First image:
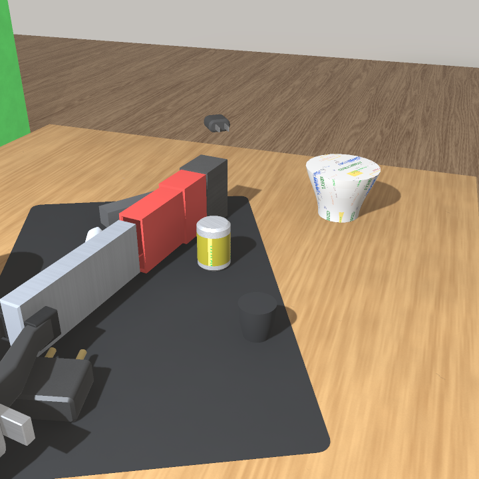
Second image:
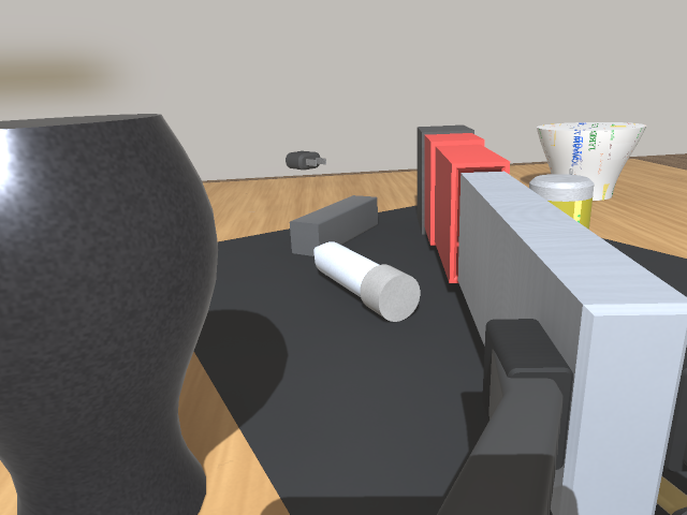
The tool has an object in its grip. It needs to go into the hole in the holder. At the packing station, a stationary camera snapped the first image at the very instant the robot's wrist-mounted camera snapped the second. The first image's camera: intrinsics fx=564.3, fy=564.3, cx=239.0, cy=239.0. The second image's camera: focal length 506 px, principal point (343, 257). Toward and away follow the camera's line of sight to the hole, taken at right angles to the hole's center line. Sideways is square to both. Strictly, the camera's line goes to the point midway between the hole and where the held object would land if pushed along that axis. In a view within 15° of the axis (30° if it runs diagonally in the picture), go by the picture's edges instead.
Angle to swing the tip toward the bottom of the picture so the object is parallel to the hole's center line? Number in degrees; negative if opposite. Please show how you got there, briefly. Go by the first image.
Tip at (130, 245)
50 mm back along its center line: (86, 278)
If it were straight, that would be at (86, 278)
The difference has a component of 0.3 px toward the bottom of the picture
At about 1.5 px/mm, that's 0.3 / 1.5 = 0.2 mm
Its tail end leans asin(0.2 / 50) = 0° that way
Final answer: 0
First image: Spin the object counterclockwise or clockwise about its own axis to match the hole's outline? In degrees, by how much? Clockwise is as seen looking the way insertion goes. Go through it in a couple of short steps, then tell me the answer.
Across its tip, its midline runs from (128, 222) to (132, 267)
Matched to the hole, that would run from (128, 222) to (132, 267)
So it's rolled about 0°
Final answer: 0°
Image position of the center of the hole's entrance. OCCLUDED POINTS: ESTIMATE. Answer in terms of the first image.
(132, 244)
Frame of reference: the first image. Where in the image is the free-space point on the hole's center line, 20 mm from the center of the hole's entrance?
(116, 256)
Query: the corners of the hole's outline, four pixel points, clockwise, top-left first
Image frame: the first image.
(122, 217), (139, 221), (143, 269), (126, 265)
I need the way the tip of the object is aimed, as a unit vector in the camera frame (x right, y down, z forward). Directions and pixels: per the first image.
[0.43, -0.43, 0.79]
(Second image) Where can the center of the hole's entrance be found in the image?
(478, 225)
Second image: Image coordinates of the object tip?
(479, 227)
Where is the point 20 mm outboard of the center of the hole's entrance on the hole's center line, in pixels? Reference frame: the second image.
(489, 240)
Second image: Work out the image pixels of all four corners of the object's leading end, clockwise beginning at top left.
(463, 175), (500, 174), (494, 275), (460, 276)
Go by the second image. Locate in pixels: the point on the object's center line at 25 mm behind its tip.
(494, 248)
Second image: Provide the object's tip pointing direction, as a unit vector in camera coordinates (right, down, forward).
[0.07, -0.32, 0.94]
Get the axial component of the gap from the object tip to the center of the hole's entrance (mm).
3.0
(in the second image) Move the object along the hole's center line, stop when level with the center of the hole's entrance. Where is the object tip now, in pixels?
(478, 225)
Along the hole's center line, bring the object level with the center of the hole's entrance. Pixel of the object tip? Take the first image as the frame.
(132, 244)
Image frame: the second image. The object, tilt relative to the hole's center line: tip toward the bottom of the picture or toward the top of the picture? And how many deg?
0°
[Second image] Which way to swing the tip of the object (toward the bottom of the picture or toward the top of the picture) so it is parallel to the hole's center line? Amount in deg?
0°
